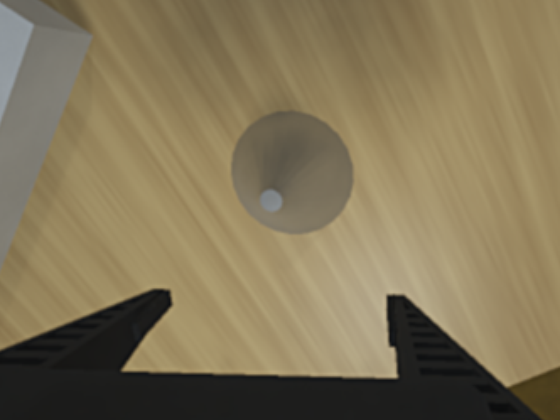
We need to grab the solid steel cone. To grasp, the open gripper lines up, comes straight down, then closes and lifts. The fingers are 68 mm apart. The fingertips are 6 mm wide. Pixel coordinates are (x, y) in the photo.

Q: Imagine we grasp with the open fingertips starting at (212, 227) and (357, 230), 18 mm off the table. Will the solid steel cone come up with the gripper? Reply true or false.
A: false
